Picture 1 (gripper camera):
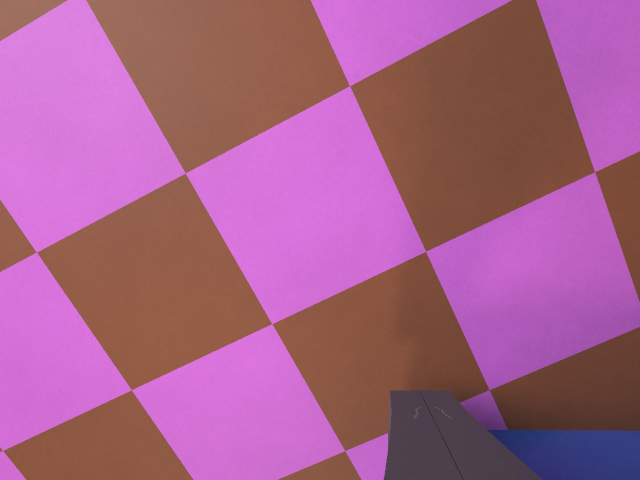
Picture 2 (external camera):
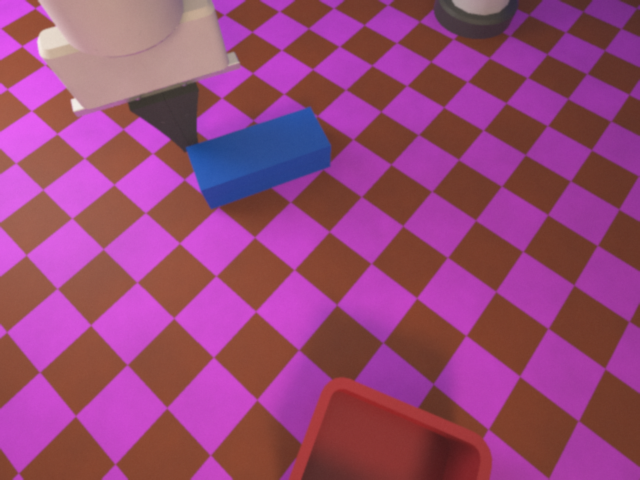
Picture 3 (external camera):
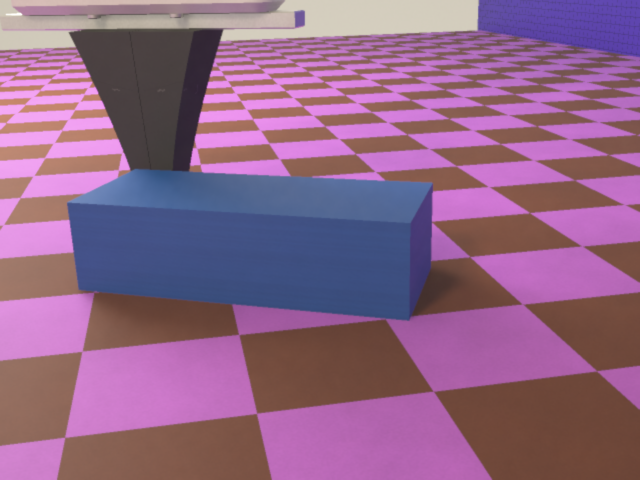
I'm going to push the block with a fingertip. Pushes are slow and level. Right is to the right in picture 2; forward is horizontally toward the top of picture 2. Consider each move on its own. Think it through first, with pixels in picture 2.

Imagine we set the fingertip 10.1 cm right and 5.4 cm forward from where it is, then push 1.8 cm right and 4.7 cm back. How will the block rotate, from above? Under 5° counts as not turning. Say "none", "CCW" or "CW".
Center of mass: (261, 157)
Path: (301, 100) to (320, 138)
Looking along the push, its line passes 5.8 cm left of the center of mass.
Pushing on the left turns it clockwise.
Answer: CW

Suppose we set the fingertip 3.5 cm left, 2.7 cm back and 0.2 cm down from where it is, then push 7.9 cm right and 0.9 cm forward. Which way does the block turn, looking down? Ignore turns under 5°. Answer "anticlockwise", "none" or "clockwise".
Center of mass: (261, 157)
Path: (147, 171) to (235, 163)
Looking along the push, its line passes 0.1 cm right of the center of mass.
That leaves almost no lever to turn it.
Answer: none

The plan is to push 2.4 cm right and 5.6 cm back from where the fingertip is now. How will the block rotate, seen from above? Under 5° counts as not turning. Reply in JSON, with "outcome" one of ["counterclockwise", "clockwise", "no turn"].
Center of mass: (261, 157)
Path: (190, 145) to (208, 198)
Looking along the push, its line passes 5.5 cm right of the center of mass.
Pushing on the right turns it counterclockwise.
Answer: {"outcome": "counterclockwise"}

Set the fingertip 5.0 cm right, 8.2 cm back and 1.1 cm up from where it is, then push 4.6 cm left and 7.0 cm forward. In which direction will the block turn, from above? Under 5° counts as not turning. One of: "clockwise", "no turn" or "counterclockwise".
Center of mass: (261, 157)
Path: (233, 219) to (188, 148)
Looking along the push, its line passes 5.1 cm left of the center of mass.
Pushing on the left turns it clockwise.
Answer: clockwise

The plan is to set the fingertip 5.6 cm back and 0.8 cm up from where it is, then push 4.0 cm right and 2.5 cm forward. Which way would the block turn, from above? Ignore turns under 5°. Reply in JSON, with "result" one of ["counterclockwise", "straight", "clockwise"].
Center of mass: (261, 157)
Path: (178, 193) to (228, 168)
Looking along the push, its line passes 0.1 cm left of the center of mass.
That leaves almost no lever to turn it.
Answer: {"result": "straight"}
